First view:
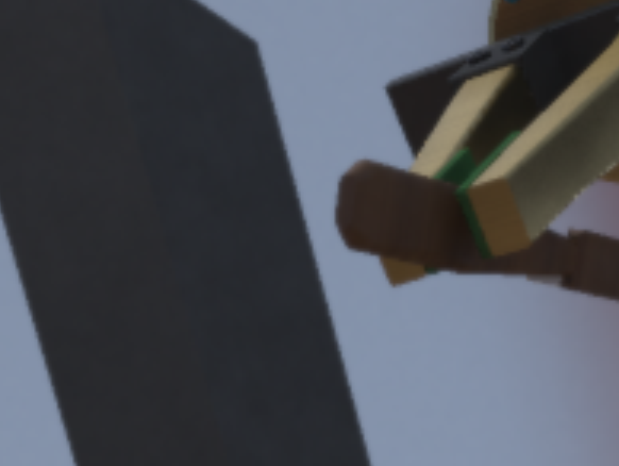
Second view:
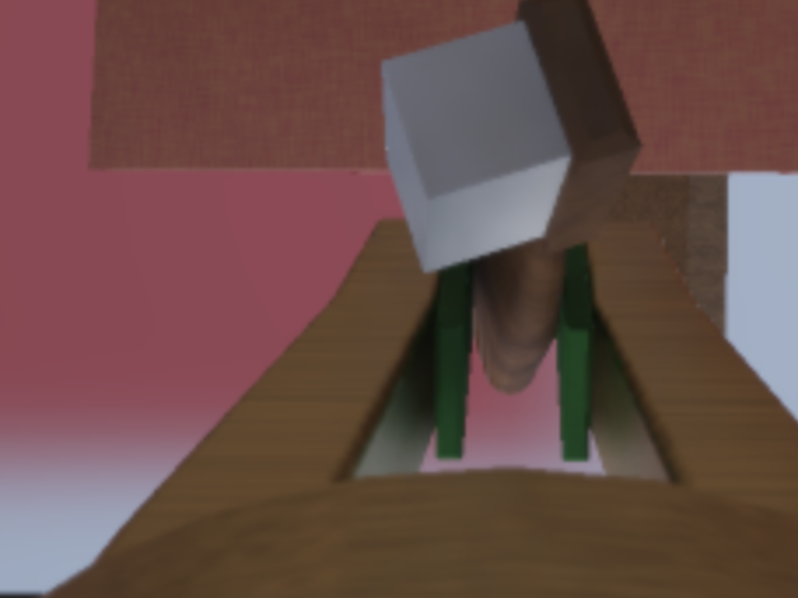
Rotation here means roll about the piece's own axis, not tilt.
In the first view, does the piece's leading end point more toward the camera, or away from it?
toward

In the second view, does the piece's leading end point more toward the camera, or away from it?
away

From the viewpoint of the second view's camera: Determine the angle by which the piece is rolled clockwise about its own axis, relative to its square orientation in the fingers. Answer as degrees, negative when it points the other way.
-20

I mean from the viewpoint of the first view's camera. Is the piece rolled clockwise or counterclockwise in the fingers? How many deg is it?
clockwise, 20°
